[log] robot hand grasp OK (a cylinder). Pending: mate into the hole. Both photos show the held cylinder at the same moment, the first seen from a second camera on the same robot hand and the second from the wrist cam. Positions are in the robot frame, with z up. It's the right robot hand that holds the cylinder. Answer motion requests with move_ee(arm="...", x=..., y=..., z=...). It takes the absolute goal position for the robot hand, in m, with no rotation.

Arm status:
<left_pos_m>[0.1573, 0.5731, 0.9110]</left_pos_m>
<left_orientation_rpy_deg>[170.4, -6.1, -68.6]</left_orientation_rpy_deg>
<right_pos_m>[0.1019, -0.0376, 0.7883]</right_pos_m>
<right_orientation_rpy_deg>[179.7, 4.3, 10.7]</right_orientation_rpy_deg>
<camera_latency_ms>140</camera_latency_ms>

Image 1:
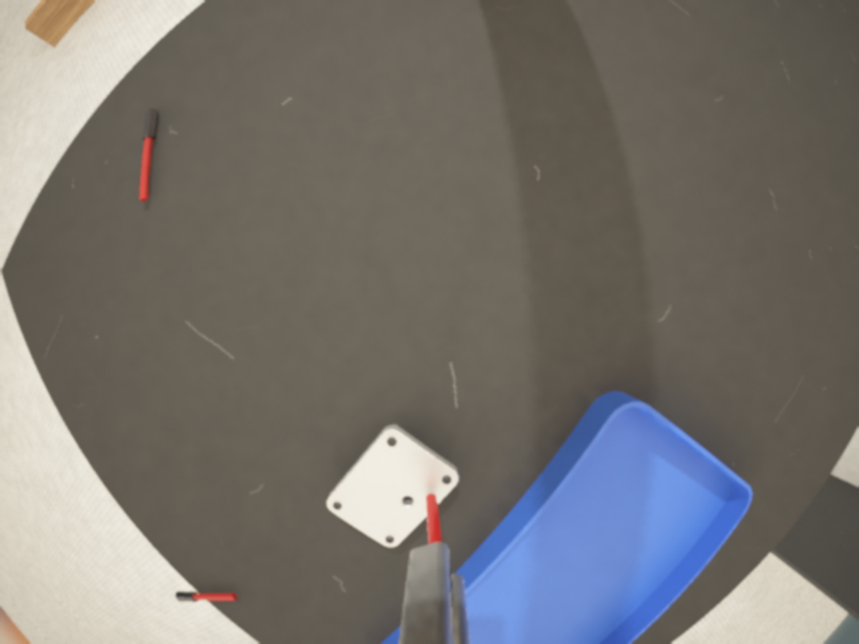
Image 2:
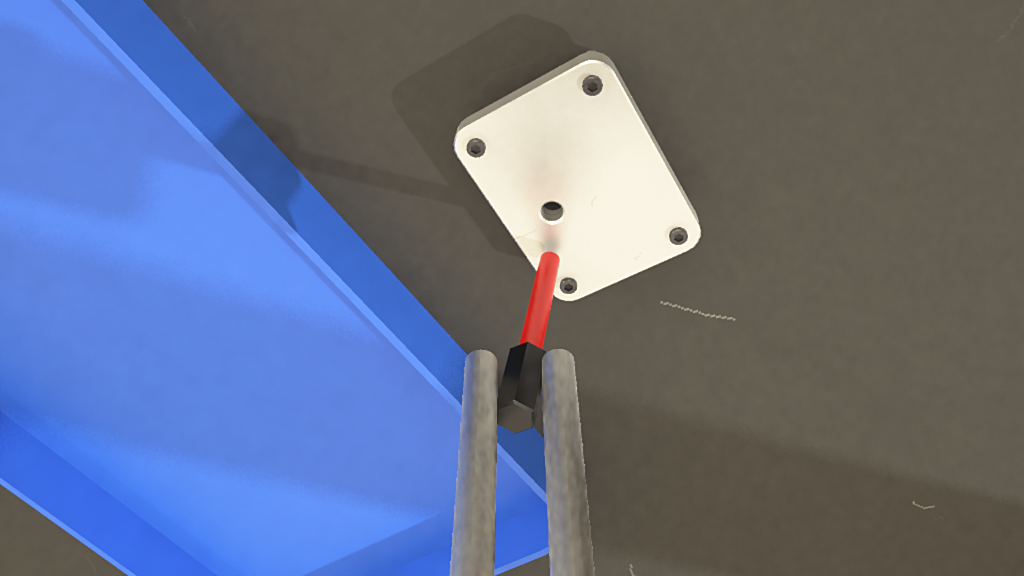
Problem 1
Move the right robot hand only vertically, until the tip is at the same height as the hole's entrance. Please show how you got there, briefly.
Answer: Now at [0.1019, -0.0376, 0.7883]
Move by [0.0000, 0.0000, -0.0034]
x: 0.1019 + 0.0000 = 0.1019
y: -0.0376 + 0.0000 = -0.0376
z: 0.7883 - 0.0034 = 0.7849
Answer: move_ee(arm="right", x=0.1019, y=-0.0376, z=0.7849)

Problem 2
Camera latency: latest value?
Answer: 140 ms
